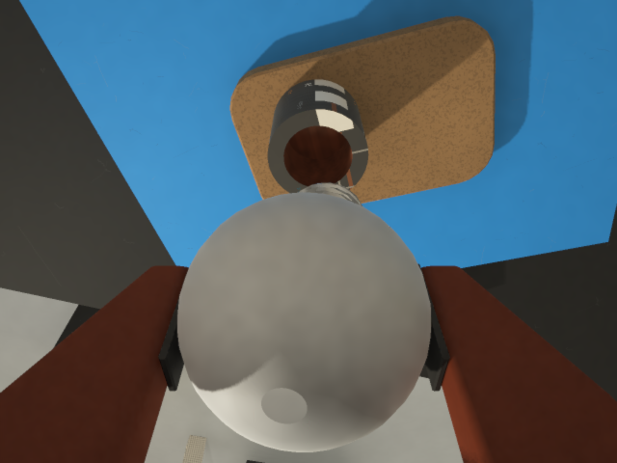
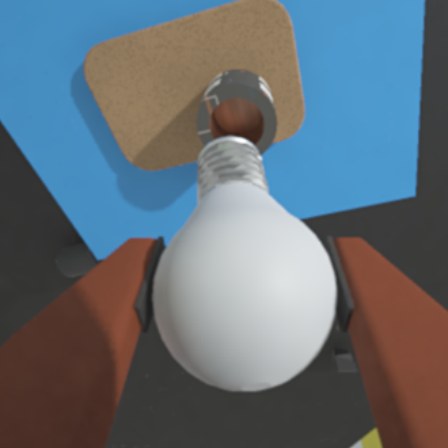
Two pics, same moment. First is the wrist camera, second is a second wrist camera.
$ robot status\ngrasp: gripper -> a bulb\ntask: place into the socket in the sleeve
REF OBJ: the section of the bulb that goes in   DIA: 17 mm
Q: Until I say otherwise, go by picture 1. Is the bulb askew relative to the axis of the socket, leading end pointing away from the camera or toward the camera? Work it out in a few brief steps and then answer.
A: If it were straight, the bulb would be seen about 36° from end-on
It's seen about 21° from end-on
Its rear end leans 36 - 21 = 15° toward the camera, so its leading end points away from the camera
So: away

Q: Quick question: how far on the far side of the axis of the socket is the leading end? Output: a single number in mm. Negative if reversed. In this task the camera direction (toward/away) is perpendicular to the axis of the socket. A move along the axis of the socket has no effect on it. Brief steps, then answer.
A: Picture 1: leading end at (326, 218), socket at (317, 158)
Picture 2: leading end at (229, 161), socket at (236, 126)
Let g be the gap along the axis, d the offset away from picture 1's camera, and s the offset to the right in picture 1
s ≈ 1.3 mm
In picture 1 it looks 12.9 mm out along the axis: 0.46 g + 0.89 d - 0.01 s = 12.9
In picture 2 it looks 9.1 mm out along the axis: 0.33 g - 0.93 d + 0.15 s = 9.1
Solving: g = 27.6 mm, d = 0.2 mm
So: 0.2

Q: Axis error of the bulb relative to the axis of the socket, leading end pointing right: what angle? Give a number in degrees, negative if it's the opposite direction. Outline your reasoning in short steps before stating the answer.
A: Leading end at (326, 218)
50 mm back along its center line: (289, 382)
If it were straight, that would be at (339, 457)
The difference has a component of 44.4 px left
At about 8.7 px/mm, that's 44.4 / 8.7 = 5.1 mm
Its rear end leans asin(5.1 / 50) = 6° that way, so its leading end points right
So: 6
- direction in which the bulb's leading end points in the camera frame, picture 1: [0.12, -0.38, 0.92]
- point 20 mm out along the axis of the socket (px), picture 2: (235, 150)
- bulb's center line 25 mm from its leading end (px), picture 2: (238, 238)
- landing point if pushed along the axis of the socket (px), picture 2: (233, 125)
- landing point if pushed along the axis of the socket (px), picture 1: (322, 158)

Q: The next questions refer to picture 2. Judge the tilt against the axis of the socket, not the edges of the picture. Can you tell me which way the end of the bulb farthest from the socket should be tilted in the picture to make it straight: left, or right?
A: Left

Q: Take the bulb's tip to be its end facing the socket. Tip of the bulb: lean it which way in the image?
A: Right

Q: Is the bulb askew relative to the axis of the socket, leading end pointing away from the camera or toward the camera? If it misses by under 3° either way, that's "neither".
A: toward
